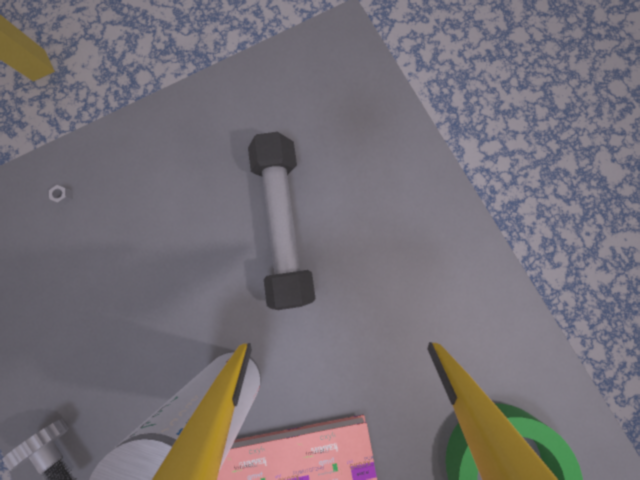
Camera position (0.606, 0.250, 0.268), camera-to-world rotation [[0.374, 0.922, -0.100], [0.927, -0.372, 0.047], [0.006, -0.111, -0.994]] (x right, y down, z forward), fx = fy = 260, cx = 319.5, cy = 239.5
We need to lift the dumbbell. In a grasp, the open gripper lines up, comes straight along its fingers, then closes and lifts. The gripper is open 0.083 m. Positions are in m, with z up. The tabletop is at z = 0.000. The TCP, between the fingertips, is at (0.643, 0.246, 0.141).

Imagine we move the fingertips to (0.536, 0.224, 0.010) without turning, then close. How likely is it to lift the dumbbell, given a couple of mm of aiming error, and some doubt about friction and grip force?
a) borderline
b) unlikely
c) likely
c

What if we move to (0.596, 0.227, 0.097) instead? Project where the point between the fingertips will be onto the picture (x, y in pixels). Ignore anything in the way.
(279, 267)

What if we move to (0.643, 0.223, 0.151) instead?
(290, 374)

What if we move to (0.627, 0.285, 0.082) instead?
(374, 277)

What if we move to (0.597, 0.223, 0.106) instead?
(271, 271)

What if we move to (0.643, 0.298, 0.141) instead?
(439, 303)

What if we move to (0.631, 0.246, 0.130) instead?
(329, 317)

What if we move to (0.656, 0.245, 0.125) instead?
(344, 360)

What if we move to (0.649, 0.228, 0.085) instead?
(310, 339)
